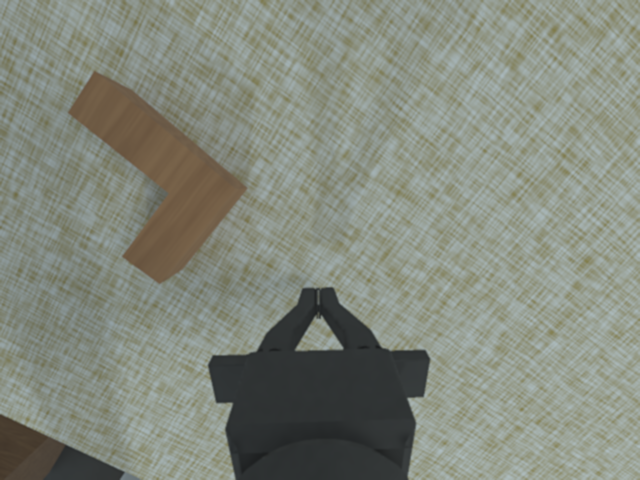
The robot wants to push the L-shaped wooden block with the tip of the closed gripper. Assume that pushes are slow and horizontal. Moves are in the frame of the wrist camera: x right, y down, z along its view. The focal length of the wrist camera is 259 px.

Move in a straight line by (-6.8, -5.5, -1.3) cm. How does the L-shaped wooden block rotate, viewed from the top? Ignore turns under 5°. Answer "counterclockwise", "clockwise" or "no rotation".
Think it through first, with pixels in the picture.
The push goes from (318, 294) to (201, 206).
In the picture, it goes mostly left.
The center of mass is at (171, 184). Projected to the push's height, it's at (166, 184).
The push's line passes through the center of mass.
Pushing left, through the center of mass, slides it with almost no turn.
Answer: no rotation

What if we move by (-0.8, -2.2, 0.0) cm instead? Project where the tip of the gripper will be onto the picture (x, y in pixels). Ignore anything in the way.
(305, 259)

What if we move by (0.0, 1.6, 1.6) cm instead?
(318, 312)
